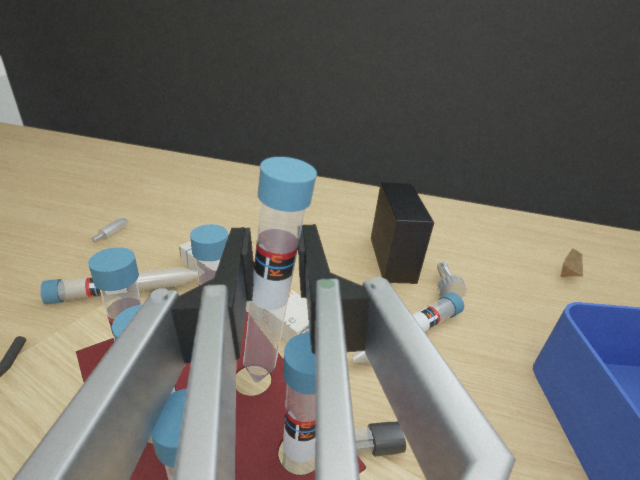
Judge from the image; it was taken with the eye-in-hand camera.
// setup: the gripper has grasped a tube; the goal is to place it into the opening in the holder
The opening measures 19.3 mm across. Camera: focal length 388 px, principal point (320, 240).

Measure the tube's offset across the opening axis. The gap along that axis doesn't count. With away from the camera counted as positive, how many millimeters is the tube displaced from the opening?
-5.8 mm

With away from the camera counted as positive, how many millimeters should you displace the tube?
5.8 mm

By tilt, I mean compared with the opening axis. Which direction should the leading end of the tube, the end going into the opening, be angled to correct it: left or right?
right

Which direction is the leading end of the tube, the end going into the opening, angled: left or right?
left

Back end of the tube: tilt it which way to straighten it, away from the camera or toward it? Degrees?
Away from the camera, 3.2°

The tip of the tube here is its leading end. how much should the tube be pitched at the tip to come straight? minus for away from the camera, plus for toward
+3.2°

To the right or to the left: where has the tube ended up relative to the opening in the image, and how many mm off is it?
To the right, 2.3 mm

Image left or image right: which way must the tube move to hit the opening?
Image left

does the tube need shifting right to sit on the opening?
no
